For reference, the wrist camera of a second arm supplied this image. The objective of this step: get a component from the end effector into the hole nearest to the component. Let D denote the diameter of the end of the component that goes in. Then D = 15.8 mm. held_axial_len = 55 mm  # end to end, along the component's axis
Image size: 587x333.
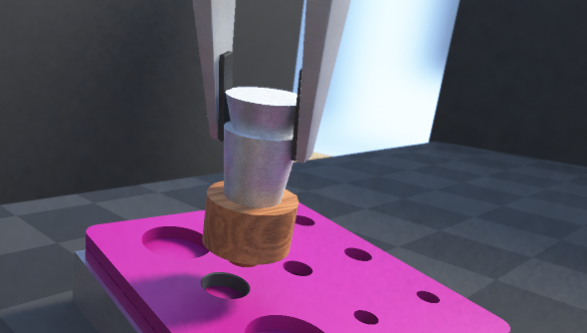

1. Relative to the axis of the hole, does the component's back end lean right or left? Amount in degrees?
Left, 2°

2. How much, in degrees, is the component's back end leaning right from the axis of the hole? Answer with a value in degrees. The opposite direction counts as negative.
-2

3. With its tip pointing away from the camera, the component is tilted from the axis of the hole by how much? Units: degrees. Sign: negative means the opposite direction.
1

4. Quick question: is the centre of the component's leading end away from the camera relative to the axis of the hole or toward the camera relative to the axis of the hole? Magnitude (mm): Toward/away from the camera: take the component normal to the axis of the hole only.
Toward, 1 mm

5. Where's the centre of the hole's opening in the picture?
(225, 285)

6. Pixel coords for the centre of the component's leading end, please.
(243, 258)

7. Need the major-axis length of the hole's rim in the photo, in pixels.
47 px

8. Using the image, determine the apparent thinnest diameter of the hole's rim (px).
24 px

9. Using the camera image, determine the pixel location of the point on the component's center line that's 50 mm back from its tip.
(264, 111)

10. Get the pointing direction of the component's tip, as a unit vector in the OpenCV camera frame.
[-0.08, 0.88, 0.46]

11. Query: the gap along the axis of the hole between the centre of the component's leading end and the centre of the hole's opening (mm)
12 mm

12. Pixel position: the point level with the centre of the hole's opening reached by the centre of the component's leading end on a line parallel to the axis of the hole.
(237, 288)
